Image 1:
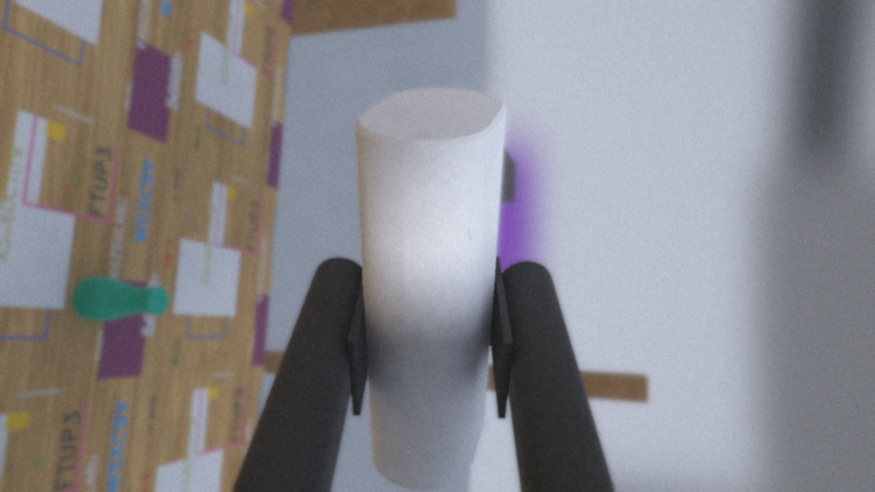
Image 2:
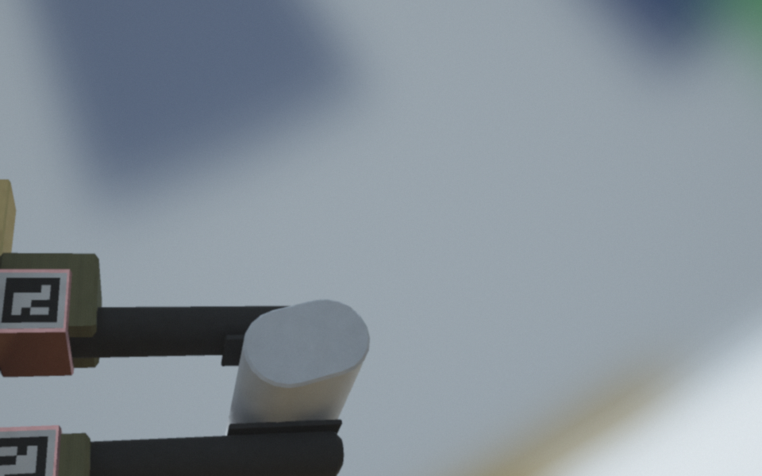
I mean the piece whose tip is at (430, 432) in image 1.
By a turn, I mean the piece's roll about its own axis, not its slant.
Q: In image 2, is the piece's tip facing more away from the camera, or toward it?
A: toward

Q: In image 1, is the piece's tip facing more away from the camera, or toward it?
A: away

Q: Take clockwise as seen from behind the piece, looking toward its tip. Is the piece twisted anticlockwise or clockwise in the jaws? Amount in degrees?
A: clockwise, 15°
